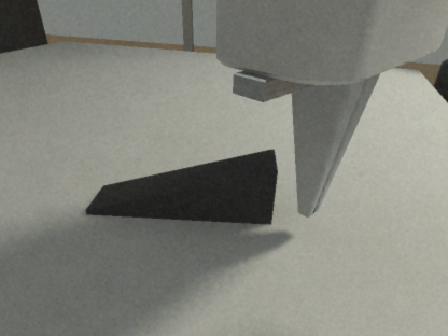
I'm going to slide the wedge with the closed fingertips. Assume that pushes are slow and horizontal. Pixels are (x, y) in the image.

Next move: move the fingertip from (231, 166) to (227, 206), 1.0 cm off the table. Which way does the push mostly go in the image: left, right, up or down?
down

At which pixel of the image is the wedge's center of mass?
(206, 191)

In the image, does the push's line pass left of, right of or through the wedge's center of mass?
Right of it

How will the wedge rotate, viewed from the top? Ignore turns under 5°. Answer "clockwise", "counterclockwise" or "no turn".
clockwise
